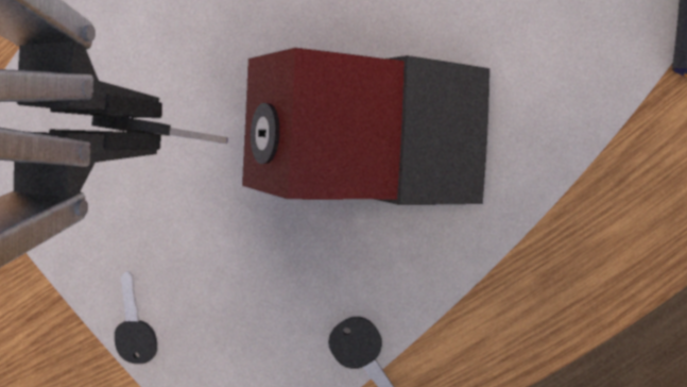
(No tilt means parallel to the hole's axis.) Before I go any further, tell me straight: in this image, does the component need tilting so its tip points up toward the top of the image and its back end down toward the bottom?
Yes
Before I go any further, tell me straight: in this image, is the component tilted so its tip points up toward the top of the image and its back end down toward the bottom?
No
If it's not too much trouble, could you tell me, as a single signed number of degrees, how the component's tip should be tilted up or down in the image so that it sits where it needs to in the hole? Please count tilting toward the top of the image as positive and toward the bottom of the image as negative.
+6°
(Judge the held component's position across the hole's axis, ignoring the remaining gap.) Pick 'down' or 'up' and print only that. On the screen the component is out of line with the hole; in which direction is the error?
down
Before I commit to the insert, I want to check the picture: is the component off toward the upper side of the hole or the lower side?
It's off toward the lower side in the picture.
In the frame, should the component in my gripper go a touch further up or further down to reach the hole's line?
up
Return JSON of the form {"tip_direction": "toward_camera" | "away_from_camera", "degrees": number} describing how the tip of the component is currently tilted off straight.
{"tip_direction": "away_from_camera", "degrees": 17}
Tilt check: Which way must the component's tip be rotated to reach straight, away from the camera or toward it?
The tip must be rotated 17° toward the camera.
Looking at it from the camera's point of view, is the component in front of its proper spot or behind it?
front
